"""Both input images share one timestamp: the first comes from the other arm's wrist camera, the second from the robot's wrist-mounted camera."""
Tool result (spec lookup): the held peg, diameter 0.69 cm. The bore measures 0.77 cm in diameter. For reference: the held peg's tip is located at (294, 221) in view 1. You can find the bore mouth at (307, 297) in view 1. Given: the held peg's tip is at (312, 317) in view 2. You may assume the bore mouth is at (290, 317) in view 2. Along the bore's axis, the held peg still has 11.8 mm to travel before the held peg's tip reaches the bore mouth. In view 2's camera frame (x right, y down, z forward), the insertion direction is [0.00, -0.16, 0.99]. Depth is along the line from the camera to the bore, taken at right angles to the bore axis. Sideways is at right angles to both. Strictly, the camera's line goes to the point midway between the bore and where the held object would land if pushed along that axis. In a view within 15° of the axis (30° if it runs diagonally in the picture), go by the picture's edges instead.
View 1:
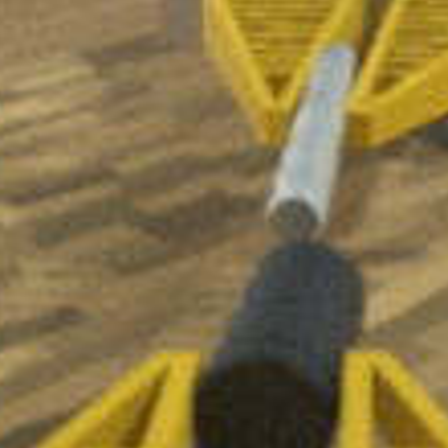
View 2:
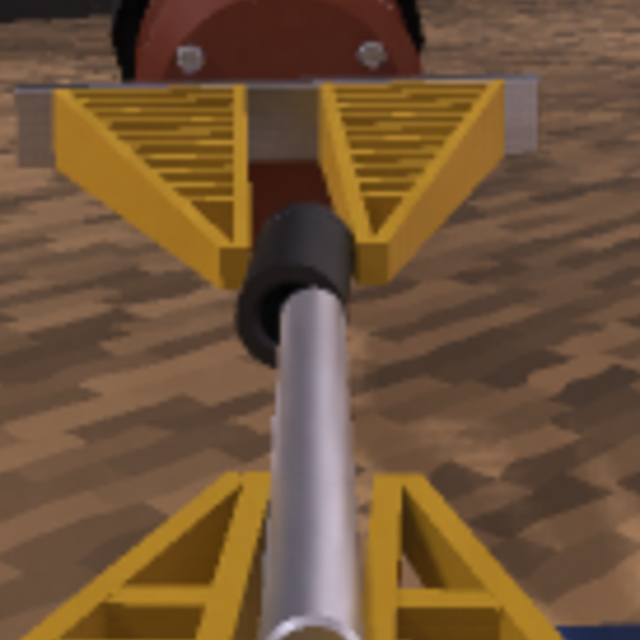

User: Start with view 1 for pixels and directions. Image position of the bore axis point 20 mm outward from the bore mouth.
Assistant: (331, 231)
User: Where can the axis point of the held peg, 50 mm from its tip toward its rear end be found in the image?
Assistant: (327, 97)
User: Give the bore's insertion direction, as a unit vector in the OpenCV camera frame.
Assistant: [-0.11, 0.18, -0.98]
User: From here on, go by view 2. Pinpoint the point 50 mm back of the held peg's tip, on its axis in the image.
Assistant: (312, 523)
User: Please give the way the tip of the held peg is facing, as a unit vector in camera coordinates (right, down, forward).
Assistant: [-0.06, -0.13, 0.99]
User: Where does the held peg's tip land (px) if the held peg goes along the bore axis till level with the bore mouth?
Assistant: (318, 283)
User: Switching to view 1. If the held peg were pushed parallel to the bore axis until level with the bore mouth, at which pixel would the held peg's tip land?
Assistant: (276, 259)
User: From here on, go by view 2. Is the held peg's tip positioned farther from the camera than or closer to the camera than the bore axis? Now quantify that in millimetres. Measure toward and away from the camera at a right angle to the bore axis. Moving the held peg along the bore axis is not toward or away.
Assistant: closer, 4.7 mm
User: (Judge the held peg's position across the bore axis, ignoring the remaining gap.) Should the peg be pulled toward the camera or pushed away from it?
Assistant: pushed
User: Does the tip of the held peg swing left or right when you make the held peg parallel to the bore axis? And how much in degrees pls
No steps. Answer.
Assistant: right, 3°
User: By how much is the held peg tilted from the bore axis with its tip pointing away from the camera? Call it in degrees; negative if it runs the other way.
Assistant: +2
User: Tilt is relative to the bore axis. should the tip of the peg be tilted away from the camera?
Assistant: no
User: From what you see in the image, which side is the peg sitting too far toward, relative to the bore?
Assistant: The right
